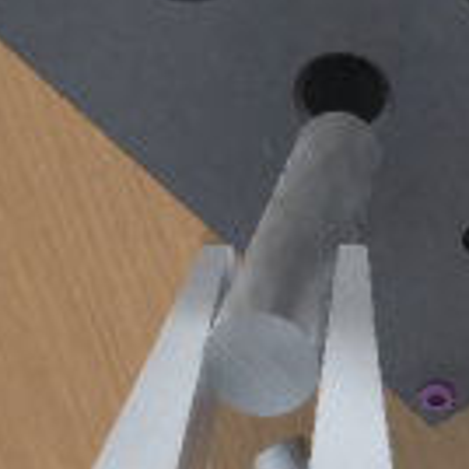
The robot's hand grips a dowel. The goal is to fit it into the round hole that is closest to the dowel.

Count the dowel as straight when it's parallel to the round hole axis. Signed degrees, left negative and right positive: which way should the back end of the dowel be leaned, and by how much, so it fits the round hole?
+4°

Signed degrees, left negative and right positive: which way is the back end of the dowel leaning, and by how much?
-4°

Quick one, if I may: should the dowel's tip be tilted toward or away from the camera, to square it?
Toward

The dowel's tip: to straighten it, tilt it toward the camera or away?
Toward, by 12°.

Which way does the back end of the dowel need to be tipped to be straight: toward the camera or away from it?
The back end needs to be tipped away from the camera.

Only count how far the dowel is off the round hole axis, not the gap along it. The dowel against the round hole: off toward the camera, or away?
away

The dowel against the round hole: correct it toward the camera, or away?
toward the camera

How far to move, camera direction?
3.9 mm toward the camera.
